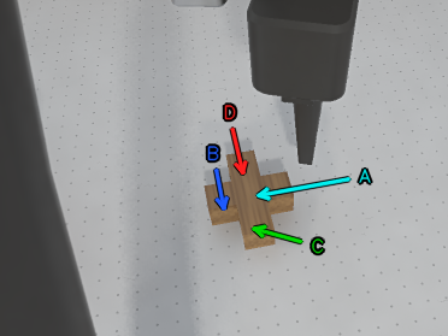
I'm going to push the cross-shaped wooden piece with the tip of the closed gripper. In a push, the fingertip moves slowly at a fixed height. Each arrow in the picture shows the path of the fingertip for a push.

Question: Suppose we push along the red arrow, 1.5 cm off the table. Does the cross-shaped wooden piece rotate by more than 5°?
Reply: No.
